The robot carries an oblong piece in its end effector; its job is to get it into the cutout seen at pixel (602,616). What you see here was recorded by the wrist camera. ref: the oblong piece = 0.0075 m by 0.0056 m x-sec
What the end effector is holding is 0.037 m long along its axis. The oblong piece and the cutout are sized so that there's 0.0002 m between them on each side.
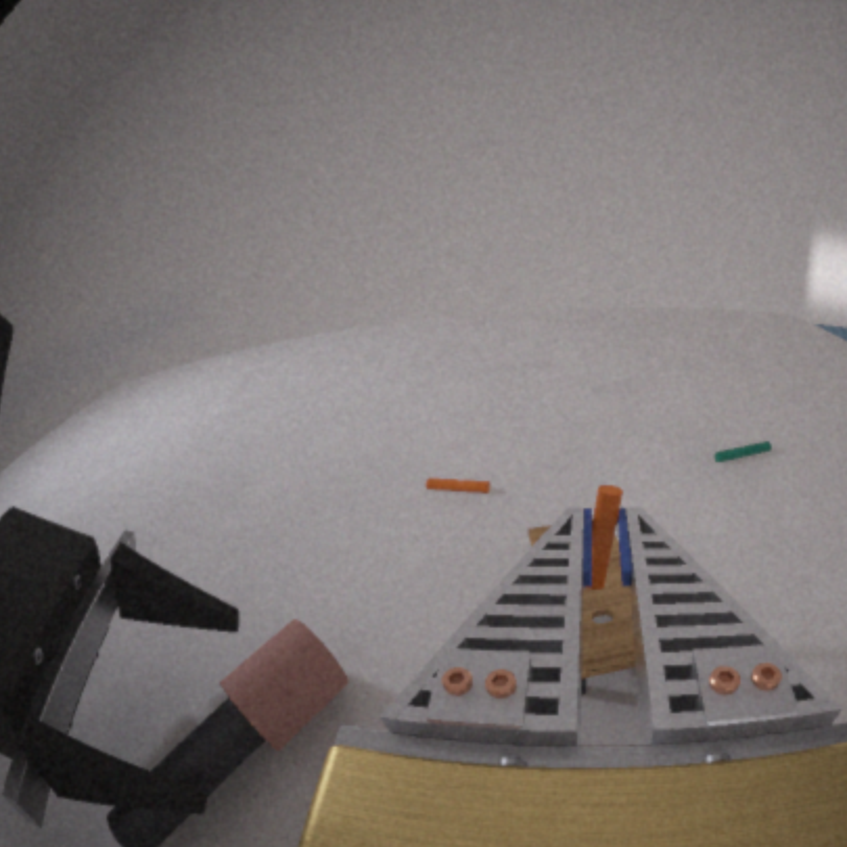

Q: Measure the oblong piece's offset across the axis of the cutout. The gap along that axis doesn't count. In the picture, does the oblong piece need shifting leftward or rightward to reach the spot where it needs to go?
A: It needs shifting rightward.
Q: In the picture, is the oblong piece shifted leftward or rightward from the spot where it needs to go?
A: It's shifted leftward.
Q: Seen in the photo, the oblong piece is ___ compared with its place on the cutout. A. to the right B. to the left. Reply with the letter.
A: B
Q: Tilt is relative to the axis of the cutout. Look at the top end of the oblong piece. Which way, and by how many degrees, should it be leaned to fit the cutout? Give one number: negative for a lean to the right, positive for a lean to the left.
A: +8°
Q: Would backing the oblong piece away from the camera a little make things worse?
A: Yes
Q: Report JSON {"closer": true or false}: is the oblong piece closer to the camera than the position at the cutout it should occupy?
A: {"closer": false}
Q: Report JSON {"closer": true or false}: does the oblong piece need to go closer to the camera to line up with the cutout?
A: {"closer": true}
